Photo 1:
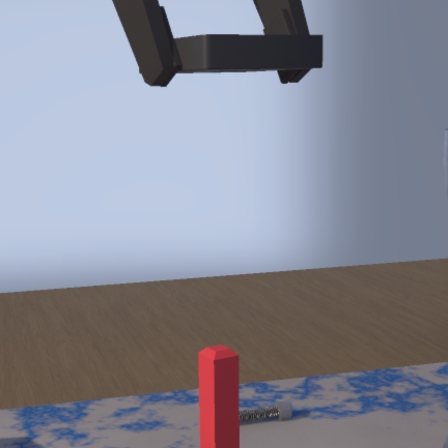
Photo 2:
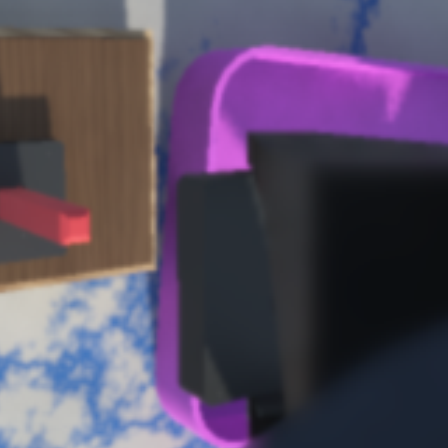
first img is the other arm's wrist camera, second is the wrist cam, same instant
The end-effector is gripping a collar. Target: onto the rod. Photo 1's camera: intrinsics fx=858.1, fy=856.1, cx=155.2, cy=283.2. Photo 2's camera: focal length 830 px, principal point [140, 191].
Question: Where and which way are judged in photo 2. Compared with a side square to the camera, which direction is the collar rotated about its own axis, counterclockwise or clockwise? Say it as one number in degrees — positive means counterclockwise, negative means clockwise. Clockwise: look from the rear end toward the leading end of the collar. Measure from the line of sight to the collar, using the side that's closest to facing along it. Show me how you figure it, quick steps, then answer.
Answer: Across its leading end, its midline runs from [263, 371] to [265, 166]
Square to the camera, that would run from [233, 371] to [295, 171]
So it's rolled about 21° counterclockwise
So: 21

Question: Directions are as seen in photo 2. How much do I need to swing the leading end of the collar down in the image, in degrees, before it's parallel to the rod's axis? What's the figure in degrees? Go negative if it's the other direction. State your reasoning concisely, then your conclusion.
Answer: Leading end at [264, 270]
10 mm back along its center line: [307, 284]
If it were straight, that would be at [307, 284]
The difference has a component of 0.0 px up in the image
At about 6.91 px/mm, that's 0.0 / 6.91 = 0.0 mm
Its rear end leans asin(0.0 / 10) = 0° that way
So: 0

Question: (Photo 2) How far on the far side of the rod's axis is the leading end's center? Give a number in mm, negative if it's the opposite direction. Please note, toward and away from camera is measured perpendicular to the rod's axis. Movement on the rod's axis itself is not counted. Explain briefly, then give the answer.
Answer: Photo 2: leading end at [264, 270], rod at [78, 227]
Photo 1: leading end at [228, 71], rod at [218, 348]
Let g be the gap along the axis, d the offset away from photo 2's camera, and s the offset downward in photo 2
s ≈ -3.4 mm
In photo 2 it looks 29.6 mm out along the axis: 0.45 g + 0.89 d + 0.02 s = 29.6
In photo 1 it looks 66.2 mm out along the axis: 0.96 g - 0.29 d - 0.05 s = 66.2
Solving: g = 68.4 mm, d = -1.3 mm
So: -1.3
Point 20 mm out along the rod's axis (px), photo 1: [217, 271]
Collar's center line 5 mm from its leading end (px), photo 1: [228, 49]
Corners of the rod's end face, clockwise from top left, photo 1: [206, 347], [221, 344], [230, 348], [215, 351]
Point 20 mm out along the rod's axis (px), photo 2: [119, 242]
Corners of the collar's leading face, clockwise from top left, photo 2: [175, 174], [344, 160], [340, 353], [177, 391]
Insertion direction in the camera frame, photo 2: [-0.49, -0.12, 0.86]
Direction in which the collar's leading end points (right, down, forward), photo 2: [-0.49, -0.12, 0.86]
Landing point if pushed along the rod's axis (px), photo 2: [77, 211]
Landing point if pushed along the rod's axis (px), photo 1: [230, 345]

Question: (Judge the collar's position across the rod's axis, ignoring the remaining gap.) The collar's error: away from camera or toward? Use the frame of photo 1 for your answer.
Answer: Away from the camera.
